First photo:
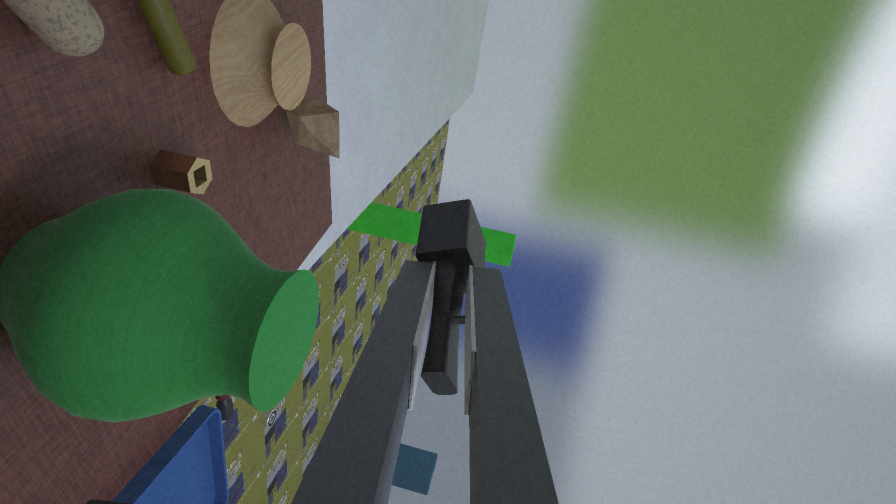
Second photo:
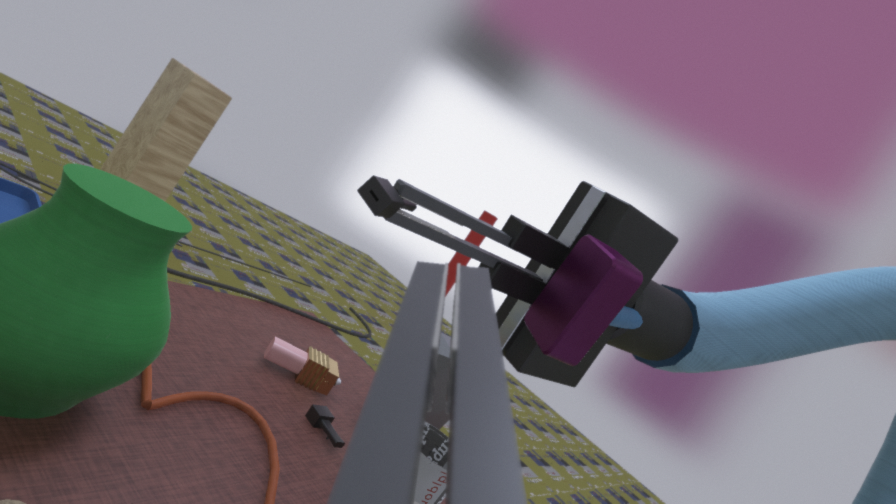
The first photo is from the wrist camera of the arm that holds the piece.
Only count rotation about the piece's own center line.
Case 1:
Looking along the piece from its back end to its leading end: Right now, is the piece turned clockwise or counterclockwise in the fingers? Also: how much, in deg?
20° counterclockwise

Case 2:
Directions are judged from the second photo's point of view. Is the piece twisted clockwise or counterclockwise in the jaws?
Clockwise

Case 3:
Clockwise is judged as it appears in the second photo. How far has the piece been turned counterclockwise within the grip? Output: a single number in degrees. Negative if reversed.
-20

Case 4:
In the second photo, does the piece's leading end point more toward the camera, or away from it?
Toward
